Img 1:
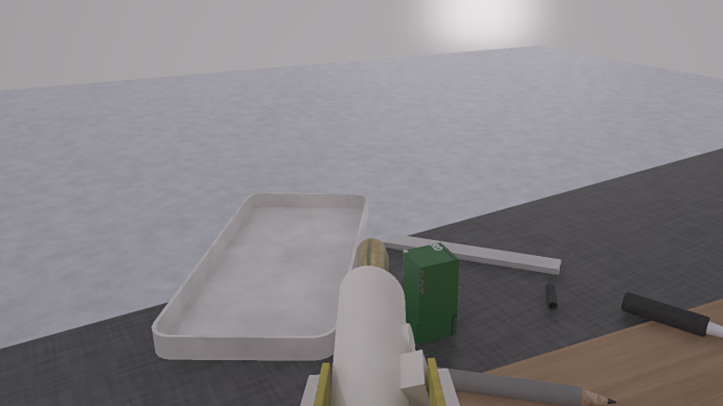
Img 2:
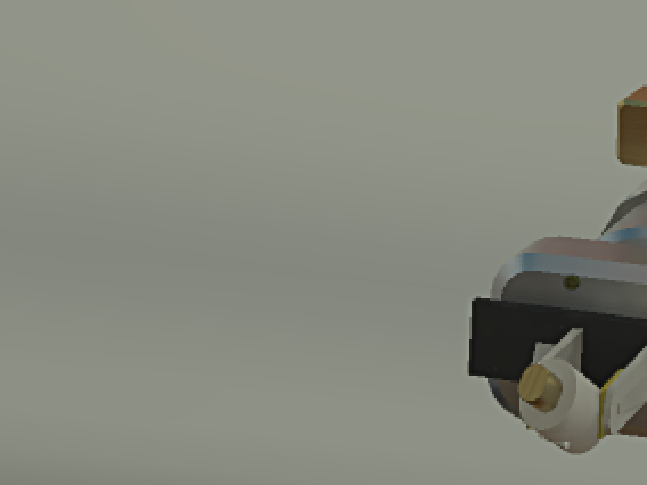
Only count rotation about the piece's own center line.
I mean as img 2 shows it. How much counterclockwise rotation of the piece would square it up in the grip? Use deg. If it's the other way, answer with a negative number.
14
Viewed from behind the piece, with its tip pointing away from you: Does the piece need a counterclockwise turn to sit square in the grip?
No
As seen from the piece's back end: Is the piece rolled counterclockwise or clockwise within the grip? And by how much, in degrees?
Counterclockwise, 14°
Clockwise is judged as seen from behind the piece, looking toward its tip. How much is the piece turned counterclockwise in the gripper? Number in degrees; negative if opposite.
14
